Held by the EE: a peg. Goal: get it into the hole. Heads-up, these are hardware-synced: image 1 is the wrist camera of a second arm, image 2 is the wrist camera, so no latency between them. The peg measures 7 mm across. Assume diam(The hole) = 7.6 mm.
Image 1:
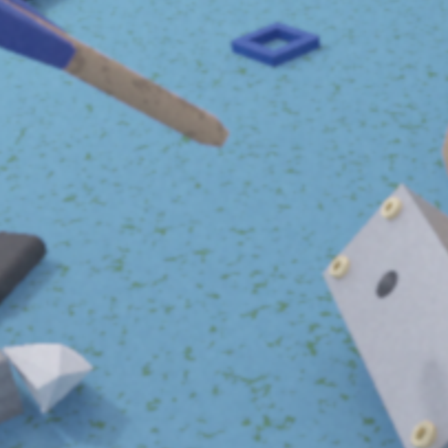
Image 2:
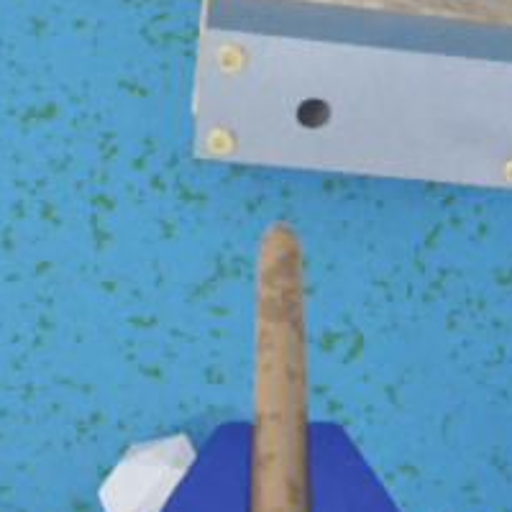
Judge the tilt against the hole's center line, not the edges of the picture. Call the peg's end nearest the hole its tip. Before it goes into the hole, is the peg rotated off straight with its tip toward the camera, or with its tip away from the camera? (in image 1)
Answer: It's rotated with its tip toward the camera.
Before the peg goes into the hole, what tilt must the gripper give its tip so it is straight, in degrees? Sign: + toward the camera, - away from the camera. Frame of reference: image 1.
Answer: -3.1°
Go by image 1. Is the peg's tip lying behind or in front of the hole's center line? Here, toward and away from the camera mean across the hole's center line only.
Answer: behind
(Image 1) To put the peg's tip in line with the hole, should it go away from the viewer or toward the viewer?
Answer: toward
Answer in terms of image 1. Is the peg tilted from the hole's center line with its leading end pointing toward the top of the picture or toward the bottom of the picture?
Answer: up
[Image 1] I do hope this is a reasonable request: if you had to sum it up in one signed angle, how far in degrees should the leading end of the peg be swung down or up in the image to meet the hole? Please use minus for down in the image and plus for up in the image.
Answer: -4.6°
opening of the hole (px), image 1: (387, 284)
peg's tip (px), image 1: (223, 139)
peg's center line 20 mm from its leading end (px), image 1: (142, 94)
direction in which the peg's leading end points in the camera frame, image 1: [0.75, 0.40, 0.52]
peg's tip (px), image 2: (279, 232)
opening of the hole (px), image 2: (313, 113)
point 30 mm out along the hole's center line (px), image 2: (326, 192)
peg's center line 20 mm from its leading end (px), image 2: (279, 327)
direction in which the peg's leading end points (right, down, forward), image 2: [0.00, -0.62, 0.79]
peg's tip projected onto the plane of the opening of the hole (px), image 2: (269, 87)
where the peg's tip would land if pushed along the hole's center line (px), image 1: (388, 246)
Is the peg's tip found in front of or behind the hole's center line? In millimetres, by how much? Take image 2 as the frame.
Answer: 7 mm in front
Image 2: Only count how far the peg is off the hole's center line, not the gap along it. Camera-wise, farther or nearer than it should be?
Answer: Nearer
